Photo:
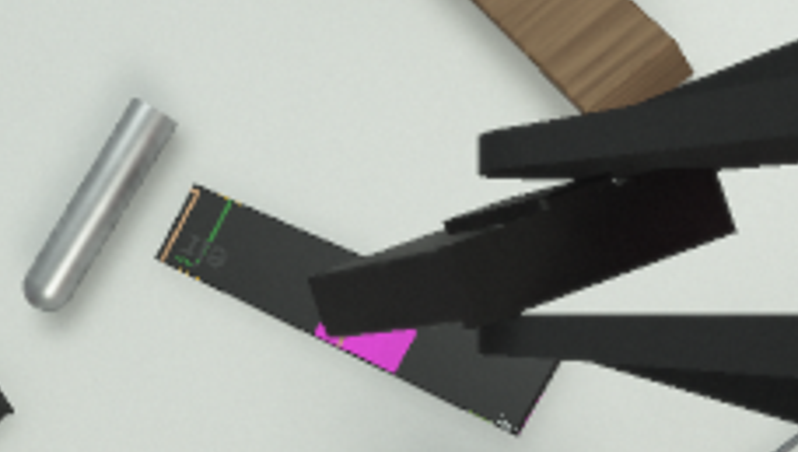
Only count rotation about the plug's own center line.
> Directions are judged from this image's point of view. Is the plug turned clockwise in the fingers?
no

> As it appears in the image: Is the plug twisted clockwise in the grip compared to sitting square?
no

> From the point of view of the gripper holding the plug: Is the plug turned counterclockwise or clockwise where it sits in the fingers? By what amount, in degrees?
counterclockwise, 18 degrees

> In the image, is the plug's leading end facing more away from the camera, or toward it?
away

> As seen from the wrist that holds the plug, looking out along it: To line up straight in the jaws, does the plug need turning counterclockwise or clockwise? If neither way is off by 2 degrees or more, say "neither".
clockwise
